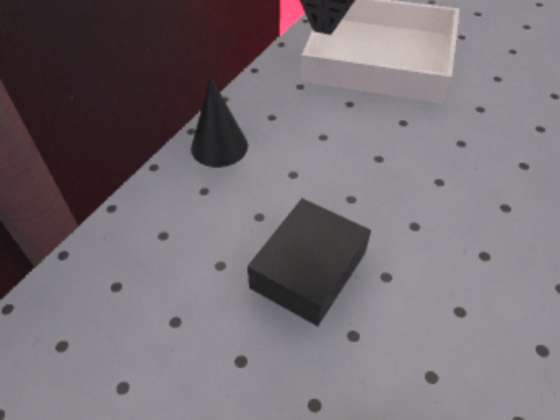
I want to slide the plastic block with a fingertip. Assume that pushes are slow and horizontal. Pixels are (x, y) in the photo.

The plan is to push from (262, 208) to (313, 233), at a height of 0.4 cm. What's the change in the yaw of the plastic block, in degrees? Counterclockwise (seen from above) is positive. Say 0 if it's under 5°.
-32
